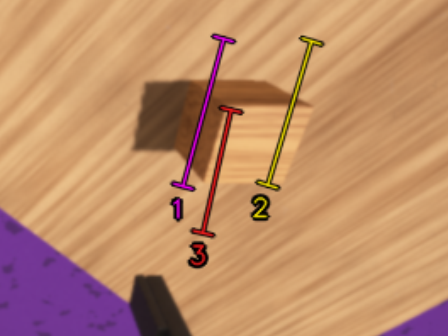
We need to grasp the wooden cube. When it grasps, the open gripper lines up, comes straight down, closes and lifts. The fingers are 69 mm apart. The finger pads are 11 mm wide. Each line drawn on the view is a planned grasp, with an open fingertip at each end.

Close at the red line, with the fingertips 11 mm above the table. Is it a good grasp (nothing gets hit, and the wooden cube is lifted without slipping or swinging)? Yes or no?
No
